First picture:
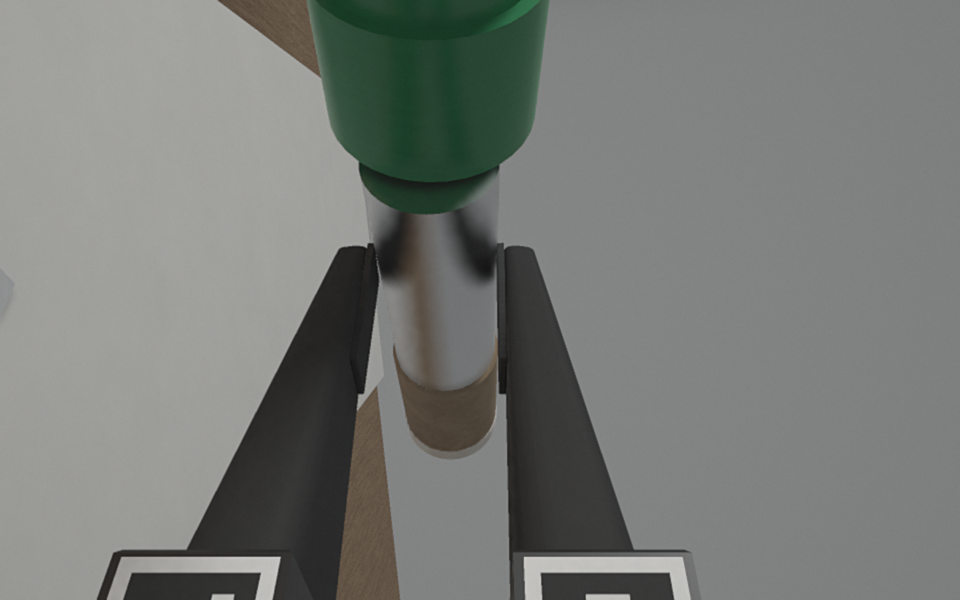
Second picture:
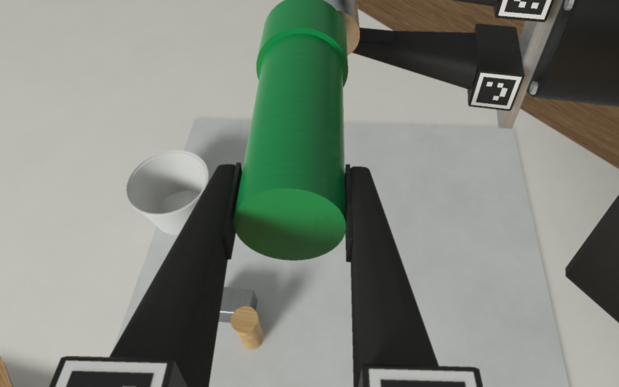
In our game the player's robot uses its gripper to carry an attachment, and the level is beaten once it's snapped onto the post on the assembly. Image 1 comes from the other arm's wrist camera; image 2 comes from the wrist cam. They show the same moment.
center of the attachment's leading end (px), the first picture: [432, 106]
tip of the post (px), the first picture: [429, 159]
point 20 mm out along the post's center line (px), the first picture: [419, 42]
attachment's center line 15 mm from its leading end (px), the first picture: [429, 19]
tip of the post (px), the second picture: [332, 36]
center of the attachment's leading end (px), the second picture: [304, 36]
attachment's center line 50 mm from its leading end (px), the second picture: [298, 119]
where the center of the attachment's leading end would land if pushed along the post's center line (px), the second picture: [304, 35]
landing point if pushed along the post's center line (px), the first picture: [432, 109]
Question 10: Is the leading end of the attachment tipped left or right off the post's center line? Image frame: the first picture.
left
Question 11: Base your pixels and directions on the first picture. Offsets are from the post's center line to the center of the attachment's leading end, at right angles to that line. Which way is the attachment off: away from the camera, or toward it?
away
